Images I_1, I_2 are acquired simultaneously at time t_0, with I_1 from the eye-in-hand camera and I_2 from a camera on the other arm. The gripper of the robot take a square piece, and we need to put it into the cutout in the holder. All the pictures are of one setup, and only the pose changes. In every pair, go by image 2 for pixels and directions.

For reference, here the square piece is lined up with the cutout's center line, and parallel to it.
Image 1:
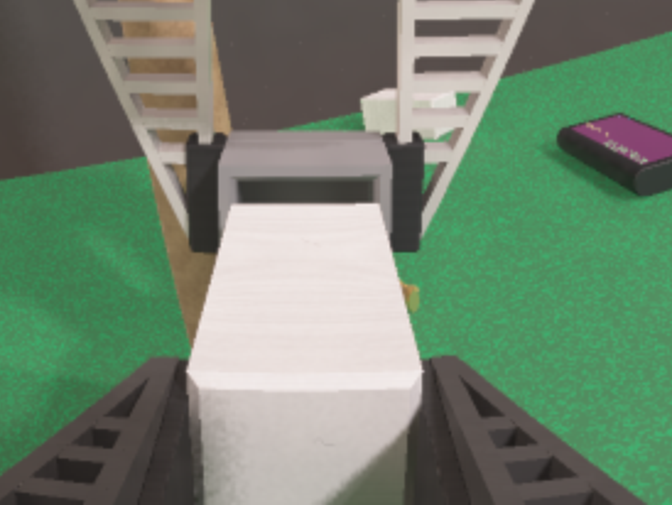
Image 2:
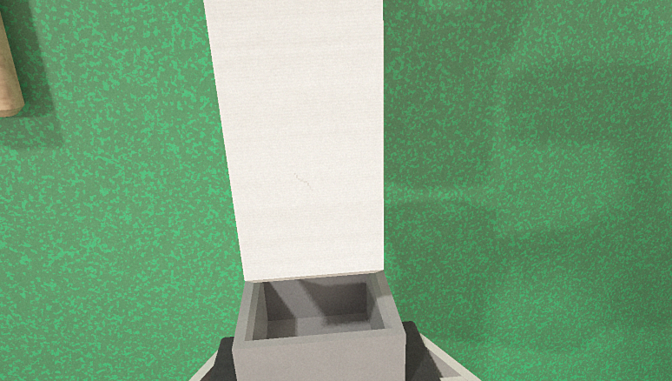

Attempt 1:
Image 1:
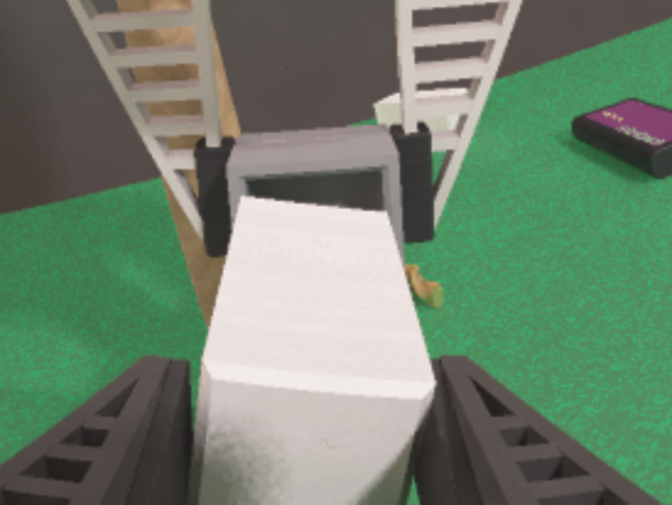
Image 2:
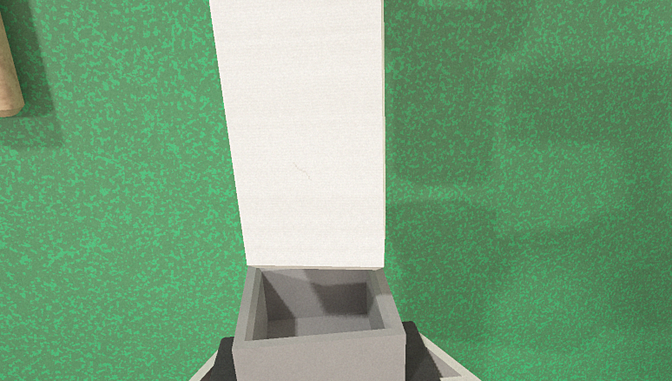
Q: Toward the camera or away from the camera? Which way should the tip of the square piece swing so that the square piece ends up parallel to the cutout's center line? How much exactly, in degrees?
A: Away, 1°
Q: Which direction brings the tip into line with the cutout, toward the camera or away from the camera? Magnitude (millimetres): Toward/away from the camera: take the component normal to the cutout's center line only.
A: Toward, 0.6 mm

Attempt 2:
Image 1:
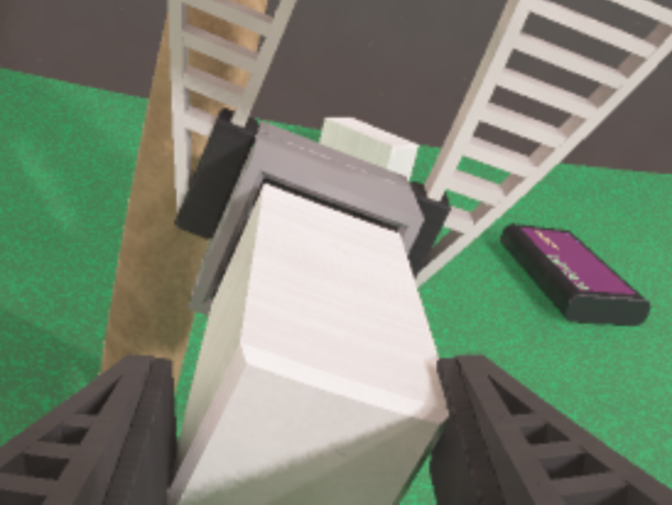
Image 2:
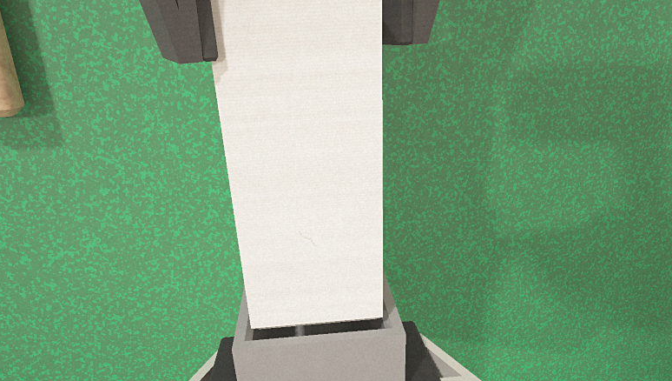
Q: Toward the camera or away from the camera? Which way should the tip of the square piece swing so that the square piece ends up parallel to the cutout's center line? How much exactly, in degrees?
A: 0°
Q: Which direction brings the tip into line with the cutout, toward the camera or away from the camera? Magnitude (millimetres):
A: Toward, 0.1 mm

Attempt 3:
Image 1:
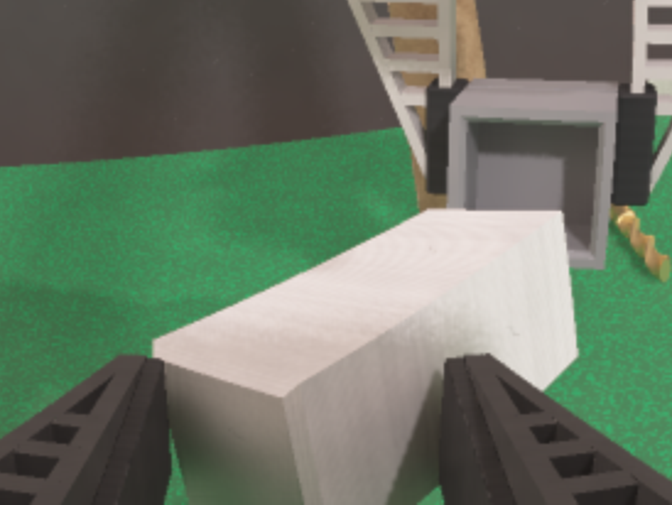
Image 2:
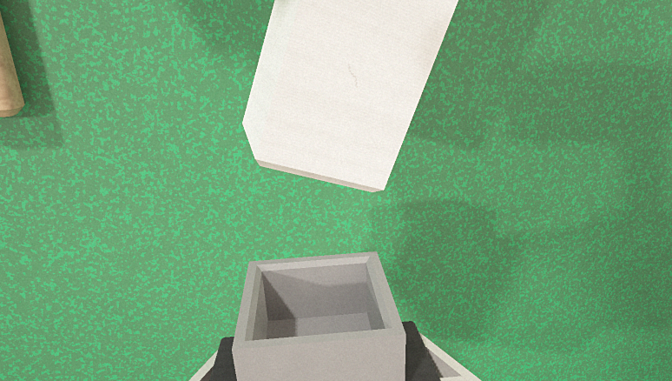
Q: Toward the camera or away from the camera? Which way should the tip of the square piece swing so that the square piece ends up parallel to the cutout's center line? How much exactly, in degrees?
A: Away, 2°
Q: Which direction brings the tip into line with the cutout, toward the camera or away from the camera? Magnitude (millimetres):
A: Toward, 5.4 mm

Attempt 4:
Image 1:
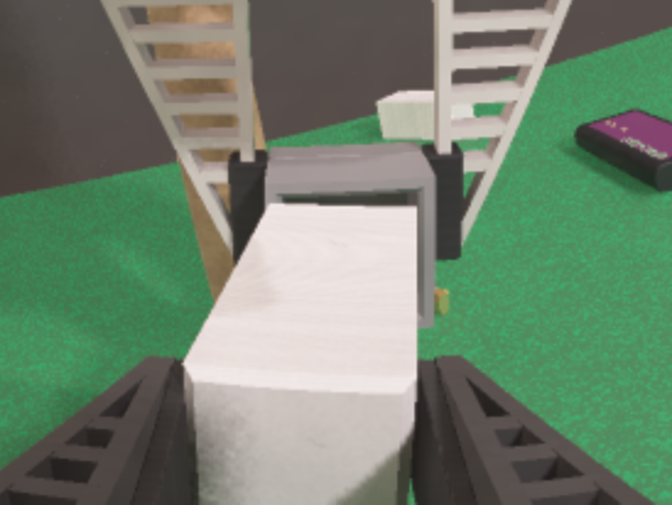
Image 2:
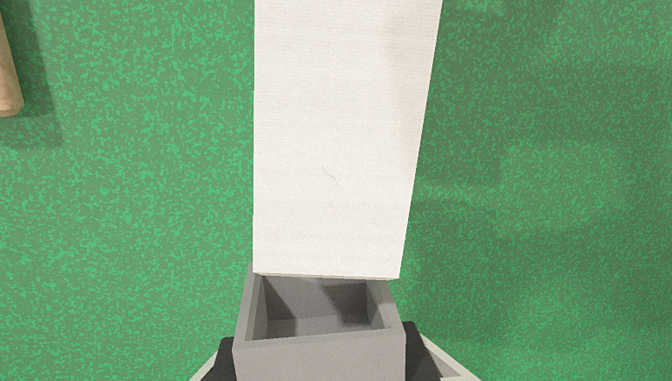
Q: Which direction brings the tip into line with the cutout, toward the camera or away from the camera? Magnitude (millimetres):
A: Away, 2.9 mm

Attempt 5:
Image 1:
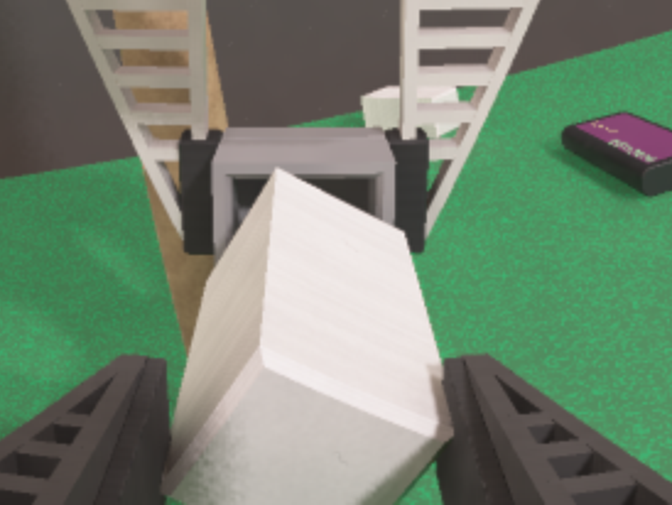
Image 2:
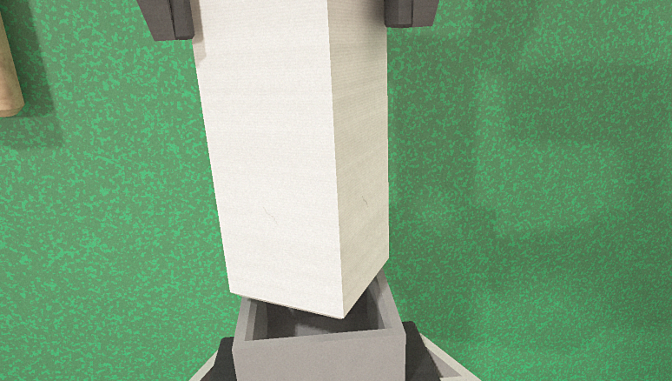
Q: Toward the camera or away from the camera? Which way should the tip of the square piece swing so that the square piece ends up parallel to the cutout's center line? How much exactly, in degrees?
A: Away, 3°
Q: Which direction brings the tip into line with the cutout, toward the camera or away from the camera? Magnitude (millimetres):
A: Toward, 0.2 mm
